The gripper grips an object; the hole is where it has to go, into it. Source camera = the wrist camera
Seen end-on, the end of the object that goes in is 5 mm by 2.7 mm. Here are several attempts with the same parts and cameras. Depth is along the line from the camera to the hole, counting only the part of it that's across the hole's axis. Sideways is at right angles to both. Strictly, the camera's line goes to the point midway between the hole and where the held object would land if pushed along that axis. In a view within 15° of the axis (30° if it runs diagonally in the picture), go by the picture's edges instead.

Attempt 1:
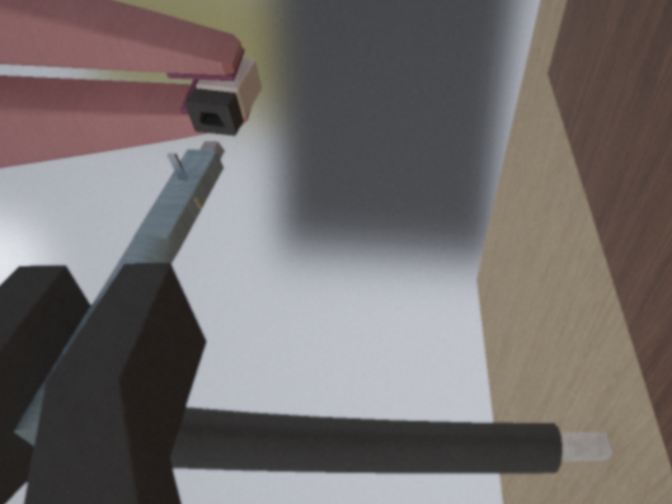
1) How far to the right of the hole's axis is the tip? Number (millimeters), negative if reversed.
3.2
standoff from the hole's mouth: 9.7 mm

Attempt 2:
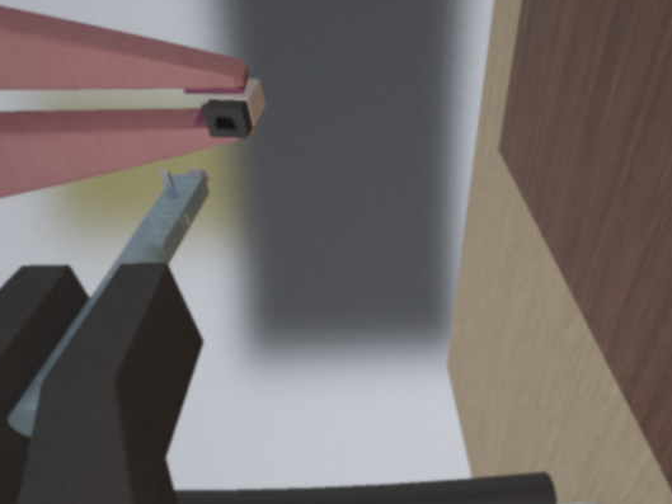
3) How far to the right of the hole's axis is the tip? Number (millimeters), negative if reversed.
0.8
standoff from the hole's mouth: 26.3 mm
